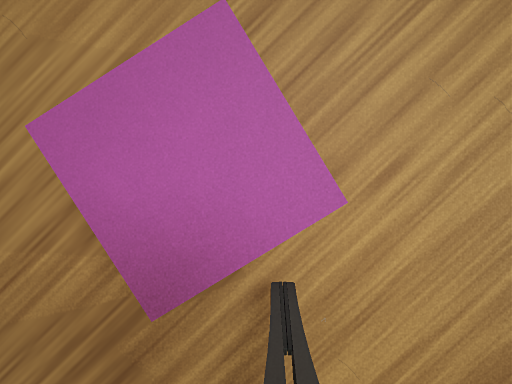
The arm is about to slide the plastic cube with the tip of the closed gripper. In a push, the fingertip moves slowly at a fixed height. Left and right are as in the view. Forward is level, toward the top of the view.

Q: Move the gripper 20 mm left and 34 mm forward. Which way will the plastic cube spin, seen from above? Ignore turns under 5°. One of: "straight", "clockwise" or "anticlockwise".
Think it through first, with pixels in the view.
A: The push goes from (282, 284) to (232, 200).
In the view, it goes mostly up.
The center of mass is at (205, 166). Projected to the push's height, it's at (211, 167).
The push's line passes through the center of mass.
Pushing up, through the center of mass, slides it with almost no turn.
Answer: straight
